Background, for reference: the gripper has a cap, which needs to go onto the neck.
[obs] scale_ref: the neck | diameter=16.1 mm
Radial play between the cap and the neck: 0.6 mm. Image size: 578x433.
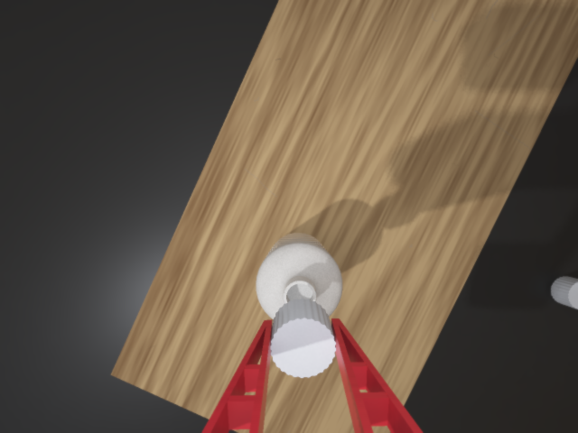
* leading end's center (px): (301, 325)
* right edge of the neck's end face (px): (316, 296)
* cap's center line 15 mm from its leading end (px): (303, 348)
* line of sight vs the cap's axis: 29°
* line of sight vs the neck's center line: 16°
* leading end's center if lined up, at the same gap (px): (301, 317)
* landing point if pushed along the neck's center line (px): (300, 303)
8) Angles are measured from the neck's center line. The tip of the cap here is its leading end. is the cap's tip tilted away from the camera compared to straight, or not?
no
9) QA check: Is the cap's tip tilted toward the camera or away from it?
The tip is tilted 8° toward the camera.
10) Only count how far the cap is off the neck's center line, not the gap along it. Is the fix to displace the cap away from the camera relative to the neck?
No
